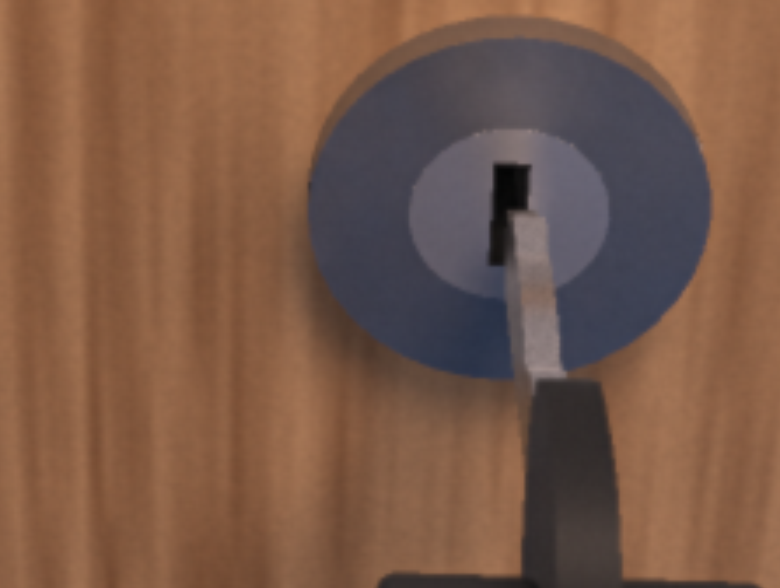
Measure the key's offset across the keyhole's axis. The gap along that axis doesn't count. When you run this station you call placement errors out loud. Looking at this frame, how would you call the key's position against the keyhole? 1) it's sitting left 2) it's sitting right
2
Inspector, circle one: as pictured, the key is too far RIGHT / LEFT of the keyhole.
Right
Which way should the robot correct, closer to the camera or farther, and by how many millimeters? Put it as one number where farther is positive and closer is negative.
-0.8 mm
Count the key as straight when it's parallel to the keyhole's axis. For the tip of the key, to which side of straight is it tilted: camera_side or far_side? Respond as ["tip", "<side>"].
["tip", "far_side"]
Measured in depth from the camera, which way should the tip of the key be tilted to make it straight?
Toward the camera
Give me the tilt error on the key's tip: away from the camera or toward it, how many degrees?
Away from the camera, 5°
